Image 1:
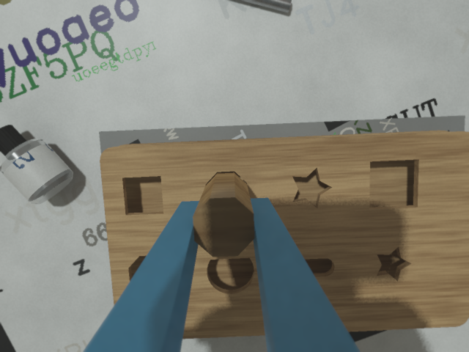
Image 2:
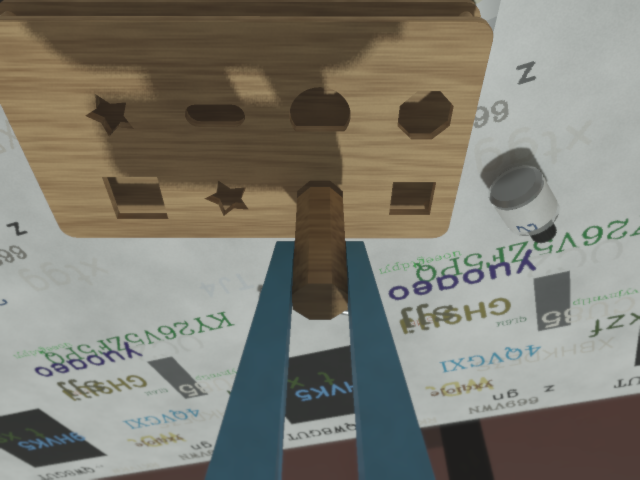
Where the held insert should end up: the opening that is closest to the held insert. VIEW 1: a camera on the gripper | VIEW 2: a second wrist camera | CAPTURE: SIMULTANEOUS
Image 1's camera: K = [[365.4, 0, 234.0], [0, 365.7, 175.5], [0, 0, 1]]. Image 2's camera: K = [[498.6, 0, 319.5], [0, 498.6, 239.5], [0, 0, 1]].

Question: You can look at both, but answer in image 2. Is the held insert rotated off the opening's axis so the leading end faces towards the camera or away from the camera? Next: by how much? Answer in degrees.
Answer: 0 deg
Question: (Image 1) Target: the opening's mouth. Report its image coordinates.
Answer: (226, 192)
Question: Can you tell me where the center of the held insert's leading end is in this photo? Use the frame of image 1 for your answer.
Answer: (226, 193)
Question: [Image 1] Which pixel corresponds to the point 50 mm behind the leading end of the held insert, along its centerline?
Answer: (223, 227)
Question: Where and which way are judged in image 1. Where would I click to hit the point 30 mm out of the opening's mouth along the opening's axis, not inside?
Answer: (225, 207)
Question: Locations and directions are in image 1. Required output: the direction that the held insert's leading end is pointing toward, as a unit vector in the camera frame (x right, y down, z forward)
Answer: [-0.01, -0.15, 0.99]
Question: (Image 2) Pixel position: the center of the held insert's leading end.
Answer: (319, 205)
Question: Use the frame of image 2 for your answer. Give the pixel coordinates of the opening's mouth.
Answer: (320, 198)
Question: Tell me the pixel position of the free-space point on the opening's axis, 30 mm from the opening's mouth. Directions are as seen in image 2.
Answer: (319, 250)
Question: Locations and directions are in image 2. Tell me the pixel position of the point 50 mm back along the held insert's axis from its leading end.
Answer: (319, 302)
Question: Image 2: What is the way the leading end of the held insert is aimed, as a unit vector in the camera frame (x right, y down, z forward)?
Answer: [0.00, -0.68, 0.73]
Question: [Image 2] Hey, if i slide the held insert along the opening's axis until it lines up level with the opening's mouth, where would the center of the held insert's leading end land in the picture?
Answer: (320, 198)
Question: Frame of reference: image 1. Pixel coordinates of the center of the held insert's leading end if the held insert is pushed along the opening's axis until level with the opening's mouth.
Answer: (226, 192)
